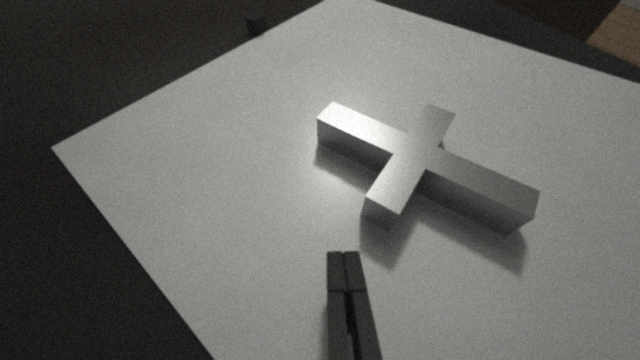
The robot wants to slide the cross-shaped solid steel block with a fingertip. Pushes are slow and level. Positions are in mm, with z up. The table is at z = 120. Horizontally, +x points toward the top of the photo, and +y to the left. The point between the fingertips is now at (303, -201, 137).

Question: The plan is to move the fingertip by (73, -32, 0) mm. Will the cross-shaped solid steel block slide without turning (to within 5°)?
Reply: No.

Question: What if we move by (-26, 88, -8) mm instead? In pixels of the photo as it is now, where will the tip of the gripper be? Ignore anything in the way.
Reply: (171, 328)
